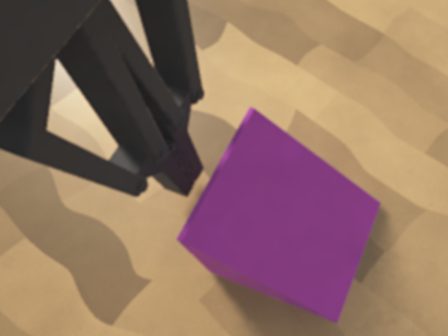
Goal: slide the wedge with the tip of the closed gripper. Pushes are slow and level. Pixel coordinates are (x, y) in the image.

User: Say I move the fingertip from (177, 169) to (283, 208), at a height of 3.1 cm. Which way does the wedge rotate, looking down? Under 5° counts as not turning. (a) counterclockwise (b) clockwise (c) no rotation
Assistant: c
